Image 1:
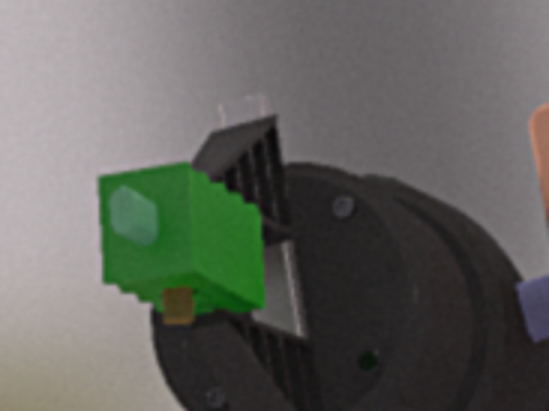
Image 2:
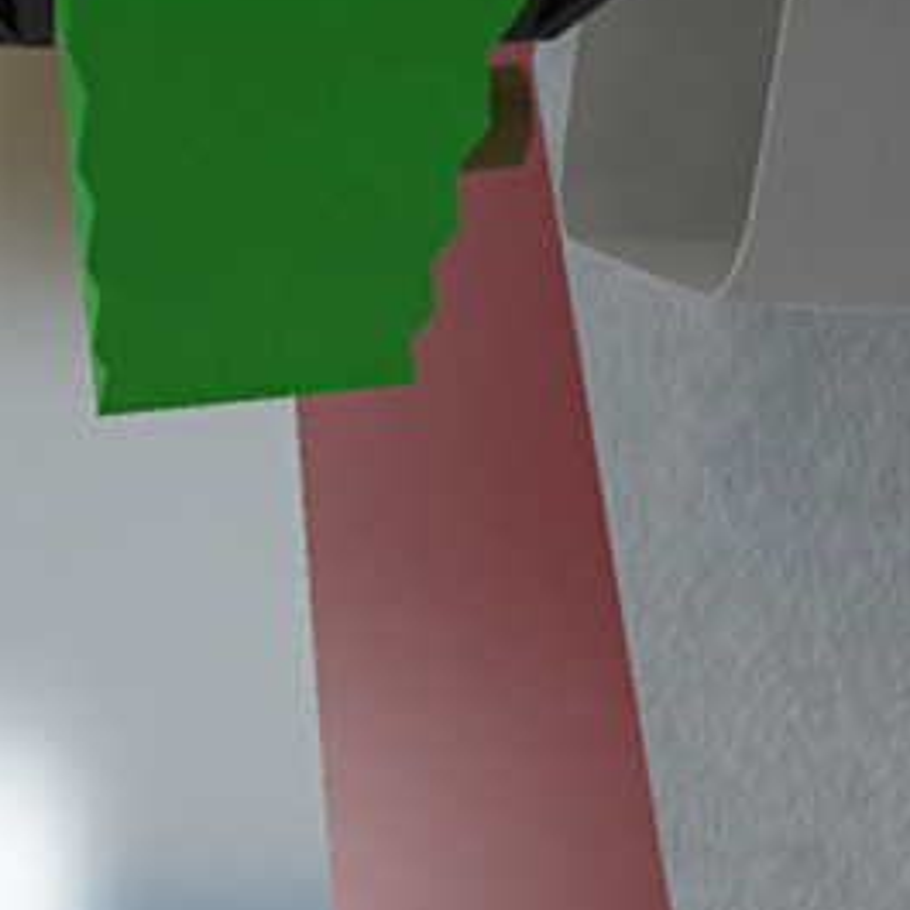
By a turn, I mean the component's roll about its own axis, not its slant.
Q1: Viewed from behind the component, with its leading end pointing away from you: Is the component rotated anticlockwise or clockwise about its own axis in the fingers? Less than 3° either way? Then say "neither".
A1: anticlockwise
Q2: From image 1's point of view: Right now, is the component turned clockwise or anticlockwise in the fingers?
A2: clockwise
